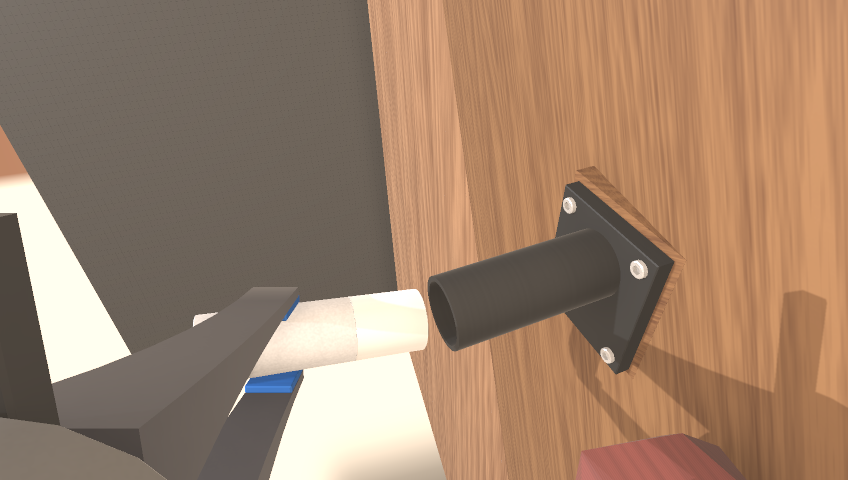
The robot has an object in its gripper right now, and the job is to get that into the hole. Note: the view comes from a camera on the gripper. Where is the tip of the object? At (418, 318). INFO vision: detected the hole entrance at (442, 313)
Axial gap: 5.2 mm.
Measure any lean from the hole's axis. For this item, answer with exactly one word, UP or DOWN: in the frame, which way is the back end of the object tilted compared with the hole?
UP

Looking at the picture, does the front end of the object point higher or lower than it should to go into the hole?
lower

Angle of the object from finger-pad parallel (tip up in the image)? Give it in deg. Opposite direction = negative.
0.0

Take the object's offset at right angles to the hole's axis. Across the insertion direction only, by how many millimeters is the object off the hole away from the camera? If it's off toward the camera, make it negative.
+12.4 mm

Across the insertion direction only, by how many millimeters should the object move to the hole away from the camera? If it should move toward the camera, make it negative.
-12.4 mm

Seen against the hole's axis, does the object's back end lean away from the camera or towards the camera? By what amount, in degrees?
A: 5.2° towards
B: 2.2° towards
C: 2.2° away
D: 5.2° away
A

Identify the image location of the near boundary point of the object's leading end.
(428, 316)

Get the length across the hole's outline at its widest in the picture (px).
68 px

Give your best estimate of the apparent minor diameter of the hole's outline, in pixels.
18 px

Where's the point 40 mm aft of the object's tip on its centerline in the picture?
(300, 335)

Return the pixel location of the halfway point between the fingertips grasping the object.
(280, 331)

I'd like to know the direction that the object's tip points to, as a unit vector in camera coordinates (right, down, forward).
[0.94, -0.08, 0.33]

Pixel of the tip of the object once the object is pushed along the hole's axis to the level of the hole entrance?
(432, 314)

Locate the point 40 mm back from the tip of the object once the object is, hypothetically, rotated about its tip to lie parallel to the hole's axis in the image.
(303, 356)
